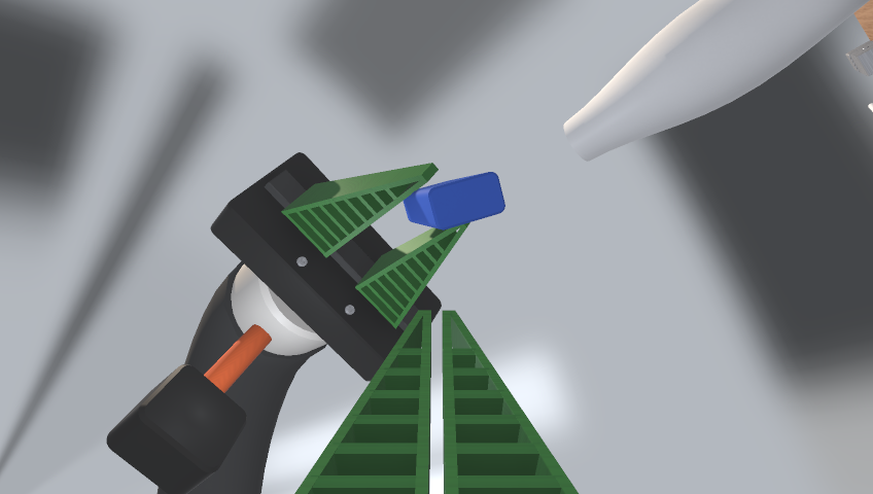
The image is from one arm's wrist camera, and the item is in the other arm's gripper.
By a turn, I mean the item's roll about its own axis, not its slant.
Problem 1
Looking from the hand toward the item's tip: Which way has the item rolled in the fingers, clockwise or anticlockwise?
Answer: anticlockwise
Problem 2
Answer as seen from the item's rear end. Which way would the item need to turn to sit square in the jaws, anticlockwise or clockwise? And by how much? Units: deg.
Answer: clockwise, 26°
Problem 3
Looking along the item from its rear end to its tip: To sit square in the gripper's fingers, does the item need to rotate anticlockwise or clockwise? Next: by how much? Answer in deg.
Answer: clockwise, 26°
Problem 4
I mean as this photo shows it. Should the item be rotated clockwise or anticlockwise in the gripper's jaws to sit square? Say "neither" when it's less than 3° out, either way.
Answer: anticlockwise
